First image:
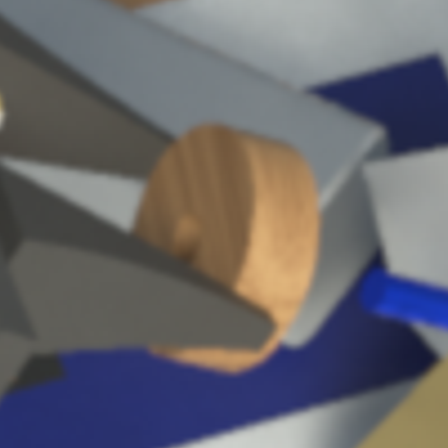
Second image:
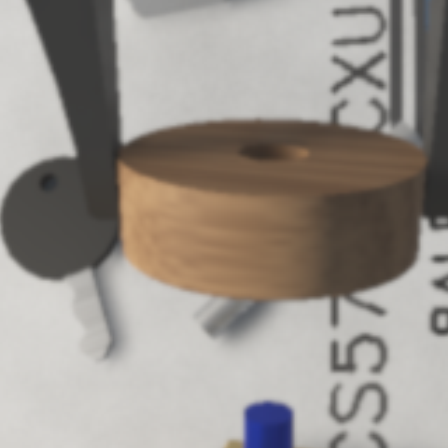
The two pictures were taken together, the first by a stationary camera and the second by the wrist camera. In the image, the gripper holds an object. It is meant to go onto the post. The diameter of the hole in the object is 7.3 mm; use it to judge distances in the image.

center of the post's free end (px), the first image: (373, 290)
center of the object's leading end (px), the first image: (253, 255)
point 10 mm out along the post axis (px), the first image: (314, 275)
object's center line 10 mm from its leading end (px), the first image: (190, 239)
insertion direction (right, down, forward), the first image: [0.81, 0.22, 0.54]
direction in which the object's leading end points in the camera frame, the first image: [0.81, 0.22, 0.54]
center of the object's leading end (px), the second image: (271, 248)
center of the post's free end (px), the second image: (268, 412)
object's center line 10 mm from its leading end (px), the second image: (273, 156)
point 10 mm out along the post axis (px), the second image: (270, 334)
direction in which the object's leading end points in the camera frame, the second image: [-0.02, 0.89, 0.46]
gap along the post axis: 20.4 mm
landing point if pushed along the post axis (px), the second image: (269, 414)
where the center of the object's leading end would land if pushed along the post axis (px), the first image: (375, 286)
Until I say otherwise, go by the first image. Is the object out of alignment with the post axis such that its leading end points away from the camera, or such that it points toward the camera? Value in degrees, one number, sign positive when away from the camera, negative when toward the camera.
0
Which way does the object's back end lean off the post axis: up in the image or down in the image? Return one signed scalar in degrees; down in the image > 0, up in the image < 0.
0
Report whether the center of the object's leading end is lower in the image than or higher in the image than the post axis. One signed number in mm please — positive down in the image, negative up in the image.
-0.5
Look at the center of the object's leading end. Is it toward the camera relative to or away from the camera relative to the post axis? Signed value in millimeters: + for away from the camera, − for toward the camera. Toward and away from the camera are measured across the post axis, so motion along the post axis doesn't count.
-0.3
